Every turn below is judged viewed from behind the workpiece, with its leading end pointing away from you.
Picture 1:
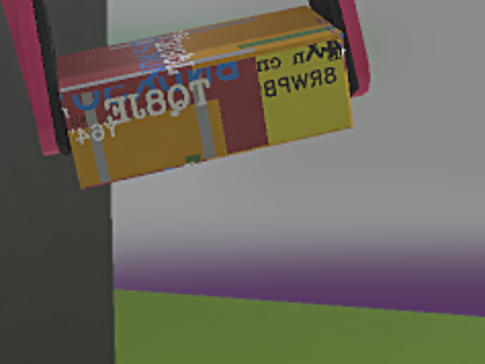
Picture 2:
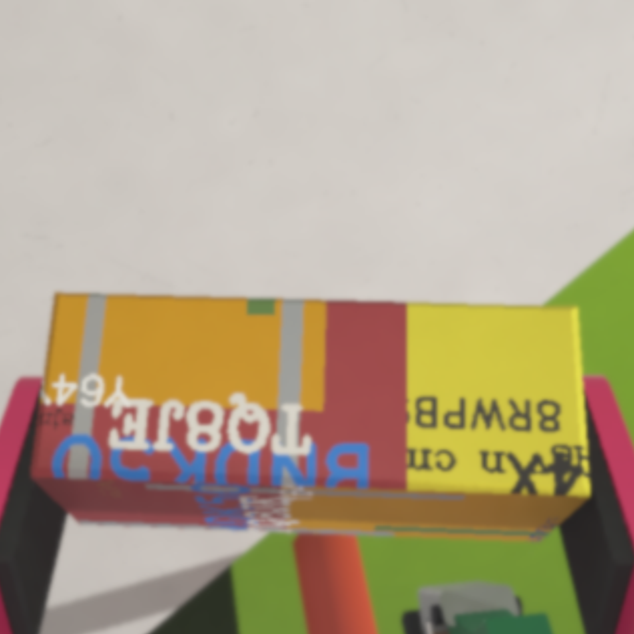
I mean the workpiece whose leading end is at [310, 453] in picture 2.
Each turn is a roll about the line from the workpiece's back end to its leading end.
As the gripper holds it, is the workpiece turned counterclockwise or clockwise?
clockwise
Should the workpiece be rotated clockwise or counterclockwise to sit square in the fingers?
counterclockwise
